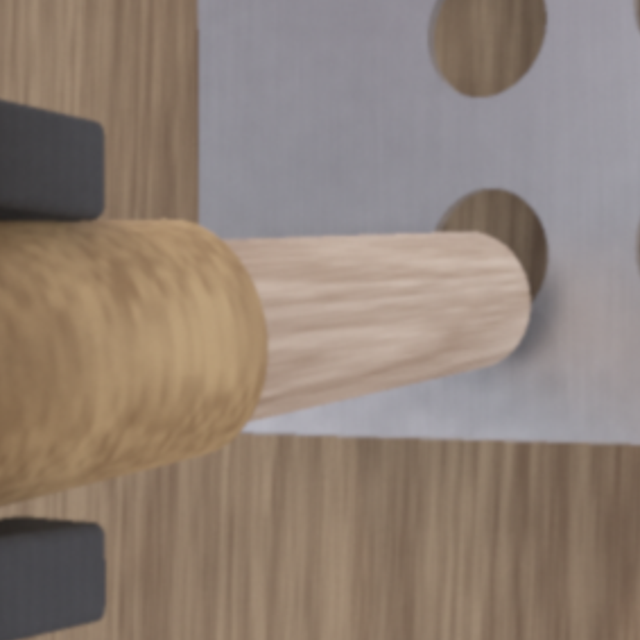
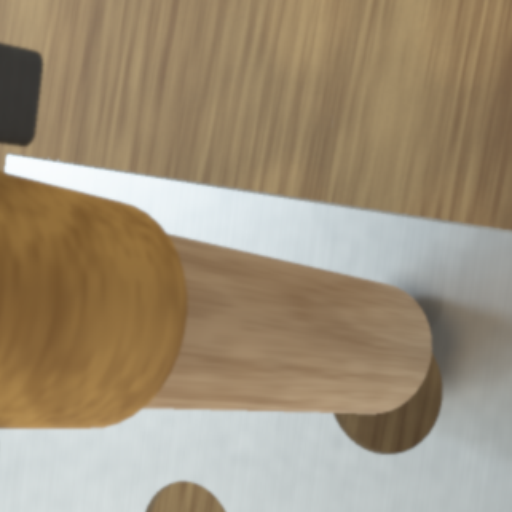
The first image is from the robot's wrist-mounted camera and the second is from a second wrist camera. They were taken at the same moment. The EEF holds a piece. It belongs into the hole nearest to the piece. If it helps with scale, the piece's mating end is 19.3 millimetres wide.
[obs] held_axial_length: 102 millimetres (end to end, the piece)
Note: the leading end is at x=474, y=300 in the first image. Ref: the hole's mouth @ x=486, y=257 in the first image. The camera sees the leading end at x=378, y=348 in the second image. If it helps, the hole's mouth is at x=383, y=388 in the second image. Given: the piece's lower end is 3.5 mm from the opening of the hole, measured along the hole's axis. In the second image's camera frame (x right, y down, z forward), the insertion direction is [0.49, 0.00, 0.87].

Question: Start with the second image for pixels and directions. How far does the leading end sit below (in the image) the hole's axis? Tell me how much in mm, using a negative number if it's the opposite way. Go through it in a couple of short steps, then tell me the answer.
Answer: Leading end at x=378, y=348, hole at x=383, y=388
Gap along the axis ≈ 3.5 mm
Pushed straight in, it lands at x=389, y=347
Its miss has a component of 39.9 px up in the image
Scale that way ≈ 6.62 px/mm
Offset = 39.9 / 6.62 = 6.0 mm
Final answer: -6.0
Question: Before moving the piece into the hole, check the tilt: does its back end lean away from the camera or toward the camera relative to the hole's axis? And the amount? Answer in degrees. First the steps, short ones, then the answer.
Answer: If it were straight, the piece would be seen about 31° from end-on
It's seen about 30° from end-on
Its back end leans 31 - 30 = 1° toward the camera, so its leading end points away from the camera
Final answer: Toward, 1°
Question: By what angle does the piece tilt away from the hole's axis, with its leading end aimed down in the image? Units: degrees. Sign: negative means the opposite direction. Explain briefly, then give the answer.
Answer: Leading end at x=378, y=348
50 mm back along its center line: x=156, y=320
If it were straight, that would be at x=148, y=372
The difference has a component of 50.4 px up in the image
At about 9.07 px/mm, that's 50.4 / 9.07 = 5.6 mm
Its back end leans asin(5.6 / 50) = 6° that way, so its leading end points down in the image
Final answer: 6
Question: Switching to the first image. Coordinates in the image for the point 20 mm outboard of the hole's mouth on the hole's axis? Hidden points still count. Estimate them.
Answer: x=410, y=244
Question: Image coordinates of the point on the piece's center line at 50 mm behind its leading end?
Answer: x=238, y=331
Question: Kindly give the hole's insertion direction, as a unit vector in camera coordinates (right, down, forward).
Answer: [0.49, 0.00, 0.87]
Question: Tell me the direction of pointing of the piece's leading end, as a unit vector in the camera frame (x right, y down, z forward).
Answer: [0.48, -0.12, 0.87]
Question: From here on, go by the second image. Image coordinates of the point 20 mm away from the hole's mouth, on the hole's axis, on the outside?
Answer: x=310, y=400
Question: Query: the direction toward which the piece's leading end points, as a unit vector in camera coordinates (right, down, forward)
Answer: [0.48, 0.12, 0.87]
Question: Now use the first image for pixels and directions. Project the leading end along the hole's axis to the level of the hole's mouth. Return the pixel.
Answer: x=487, y=301
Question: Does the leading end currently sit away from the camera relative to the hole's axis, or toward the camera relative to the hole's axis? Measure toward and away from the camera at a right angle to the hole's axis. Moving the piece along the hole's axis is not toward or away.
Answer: Toward
